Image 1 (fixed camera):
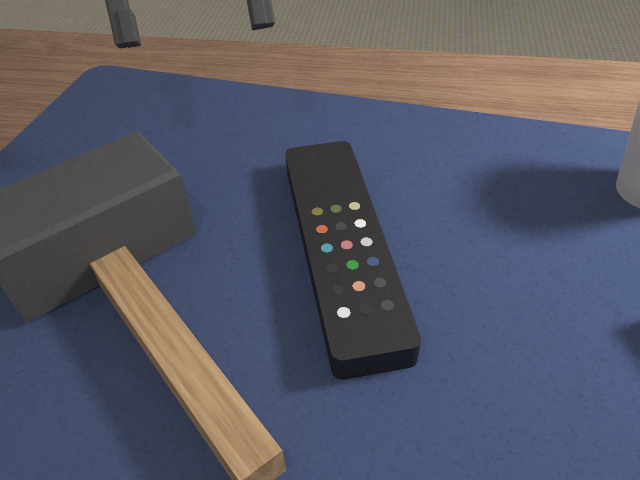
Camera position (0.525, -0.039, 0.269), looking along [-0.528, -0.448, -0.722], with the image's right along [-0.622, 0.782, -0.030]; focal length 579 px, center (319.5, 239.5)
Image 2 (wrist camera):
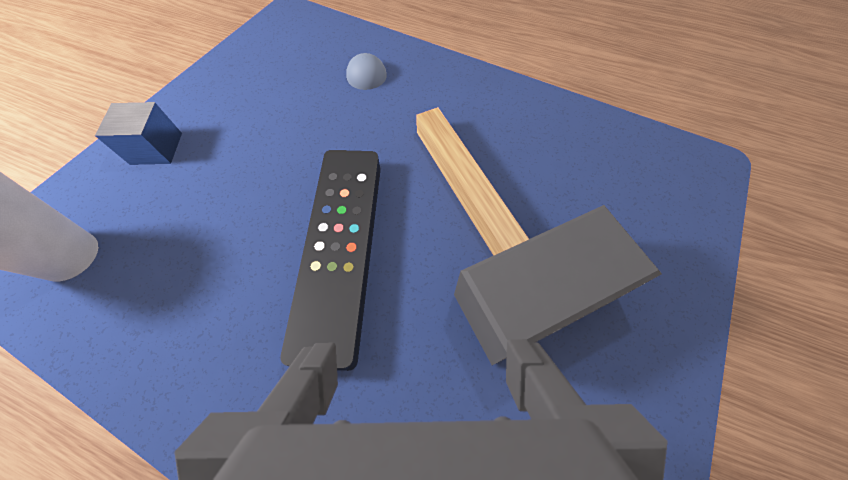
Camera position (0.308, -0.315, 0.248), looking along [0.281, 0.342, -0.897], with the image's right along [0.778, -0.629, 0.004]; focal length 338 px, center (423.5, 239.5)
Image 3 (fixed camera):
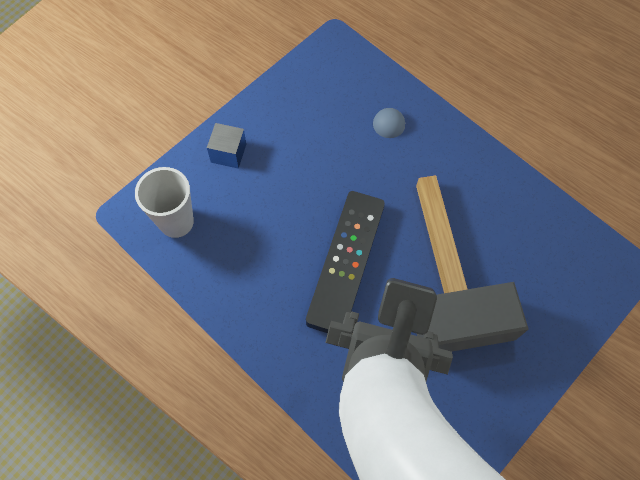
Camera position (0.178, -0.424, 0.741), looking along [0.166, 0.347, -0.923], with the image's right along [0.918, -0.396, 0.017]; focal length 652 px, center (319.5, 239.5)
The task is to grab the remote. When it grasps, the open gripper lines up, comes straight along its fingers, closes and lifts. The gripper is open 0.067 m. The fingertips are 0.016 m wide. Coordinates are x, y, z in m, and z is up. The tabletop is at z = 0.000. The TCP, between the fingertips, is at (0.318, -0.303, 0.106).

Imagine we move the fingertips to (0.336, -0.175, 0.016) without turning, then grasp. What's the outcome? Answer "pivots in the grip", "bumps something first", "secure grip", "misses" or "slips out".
secure grip

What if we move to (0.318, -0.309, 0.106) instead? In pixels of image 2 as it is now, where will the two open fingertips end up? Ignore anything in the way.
(345, 378) and (517, 374)

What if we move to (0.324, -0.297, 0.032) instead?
(368, 364) and (479, 362)

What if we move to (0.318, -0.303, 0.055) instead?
(359, 375) and (484, 373)

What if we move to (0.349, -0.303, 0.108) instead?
(400, 313) and (560, 311)
